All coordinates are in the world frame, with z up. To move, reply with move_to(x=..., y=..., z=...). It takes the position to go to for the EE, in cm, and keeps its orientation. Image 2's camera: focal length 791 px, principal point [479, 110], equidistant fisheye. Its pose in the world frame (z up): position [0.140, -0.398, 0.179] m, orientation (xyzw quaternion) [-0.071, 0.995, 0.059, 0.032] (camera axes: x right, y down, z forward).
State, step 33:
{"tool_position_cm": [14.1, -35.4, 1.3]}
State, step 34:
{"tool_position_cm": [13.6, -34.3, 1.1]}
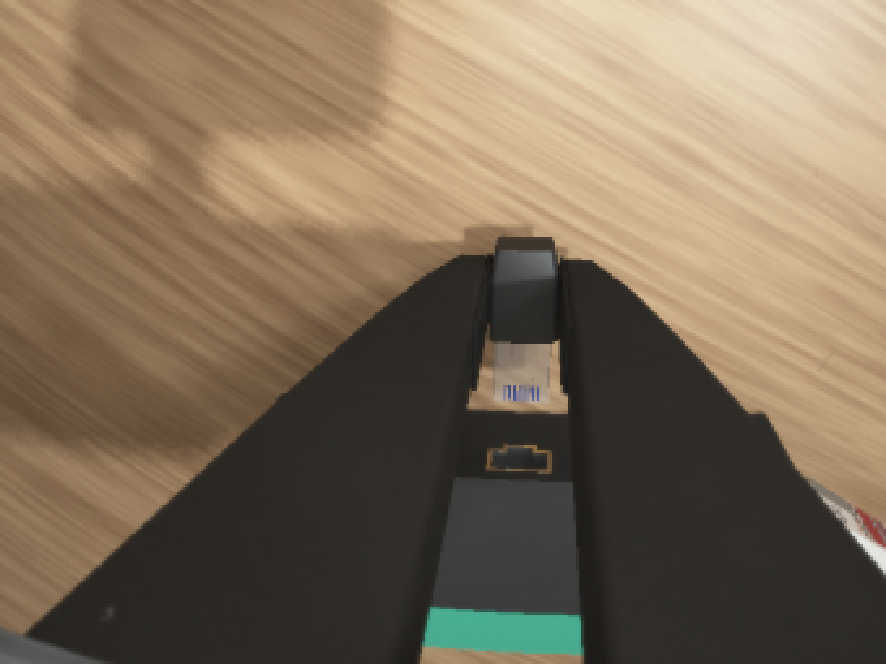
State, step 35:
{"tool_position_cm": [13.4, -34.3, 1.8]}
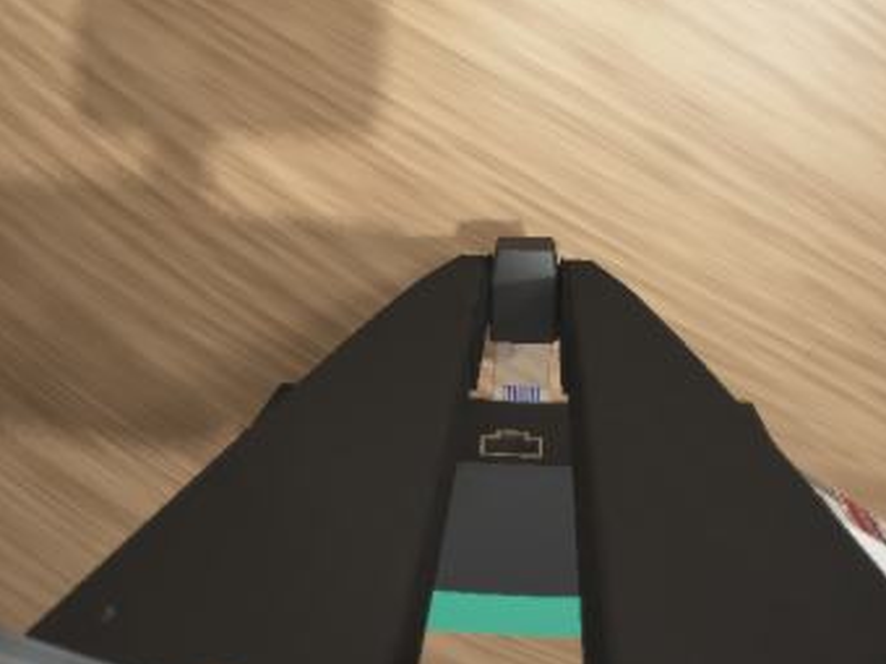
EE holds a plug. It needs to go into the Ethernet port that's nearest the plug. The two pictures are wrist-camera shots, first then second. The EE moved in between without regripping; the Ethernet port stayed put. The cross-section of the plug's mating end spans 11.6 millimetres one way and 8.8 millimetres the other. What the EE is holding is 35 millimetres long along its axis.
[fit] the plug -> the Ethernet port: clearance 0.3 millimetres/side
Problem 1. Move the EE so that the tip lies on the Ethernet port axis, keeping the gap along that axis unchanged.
move_to(x=13.6, y=-34.3, z=1.8)
